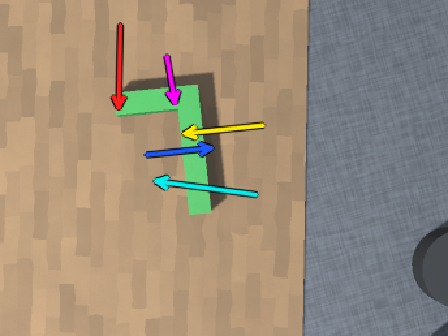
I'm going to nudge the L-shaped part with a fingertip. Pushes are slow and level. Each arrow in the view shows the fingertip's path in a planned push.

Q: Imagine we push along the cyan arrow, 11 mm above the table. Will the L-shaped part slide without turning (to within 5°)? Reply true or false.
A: false
